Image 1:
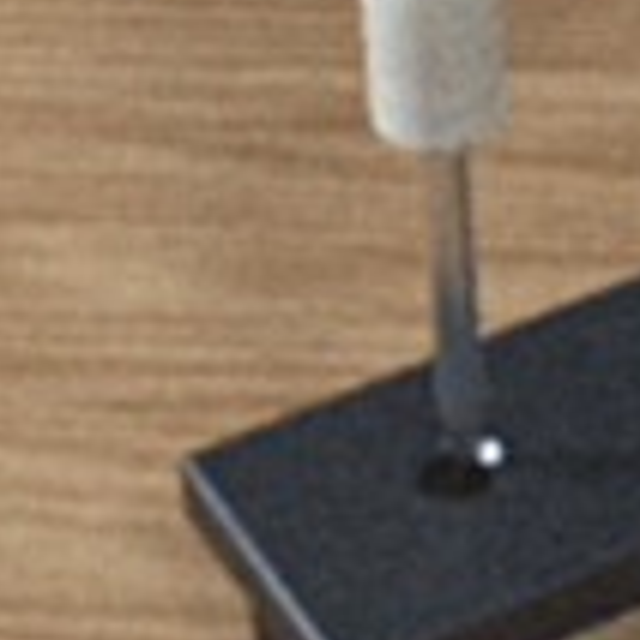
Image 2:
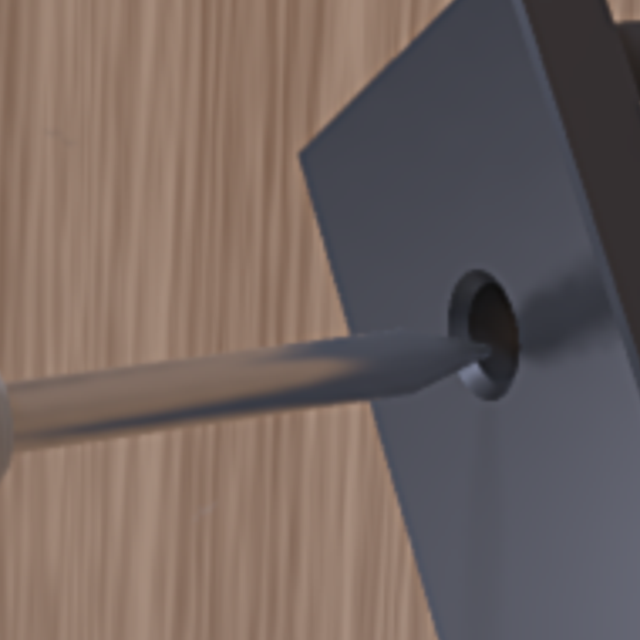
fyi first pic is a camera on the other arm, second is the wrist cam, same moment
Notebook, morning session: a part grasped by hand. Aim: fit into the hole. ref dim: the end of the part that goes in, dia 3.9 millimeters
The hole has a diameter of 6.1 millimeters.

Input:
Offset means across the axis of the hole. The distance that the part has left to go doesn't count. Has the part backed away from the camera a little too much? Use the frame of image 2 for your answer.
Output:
No
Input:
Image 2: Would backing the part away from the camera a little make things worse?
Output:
No
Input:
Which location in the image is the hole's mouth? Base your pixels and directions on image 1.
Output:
(456, 467)
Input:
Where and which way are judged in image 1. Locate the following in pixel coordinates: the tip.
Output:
(465, 458)
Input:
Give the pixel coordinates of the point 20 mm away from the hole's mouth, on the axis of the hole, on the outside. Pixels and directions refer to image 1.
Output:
(442, 265)
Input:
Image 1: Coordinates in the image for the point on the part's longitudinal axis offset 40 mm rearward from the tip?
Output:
(434, 43)
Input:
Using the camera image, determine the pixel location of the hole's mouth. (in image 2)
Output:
(483, 335)
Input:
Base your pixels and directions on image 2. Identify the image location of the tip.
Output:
(489, 350)
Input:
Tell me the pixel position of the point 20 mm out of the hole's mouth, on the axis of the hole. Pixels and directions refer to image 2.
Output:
(180, 378)
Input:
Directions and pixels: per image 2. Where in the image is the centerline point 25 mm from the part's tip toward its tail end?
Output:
(104, 404)
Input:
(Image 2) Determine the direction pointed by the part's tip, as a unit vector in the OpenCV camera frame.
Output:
[0.86, -0.07, 0.51]
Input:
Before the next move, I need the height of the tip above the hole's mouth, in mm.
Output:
0.2 mm
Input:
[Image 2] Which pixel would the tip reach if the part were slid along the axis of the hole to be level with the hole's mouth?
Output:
(491, 349)
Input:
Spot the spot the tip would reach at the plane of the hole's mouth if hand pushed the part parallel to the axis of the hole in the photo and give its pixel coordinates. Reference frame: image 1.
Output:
(465, 459)
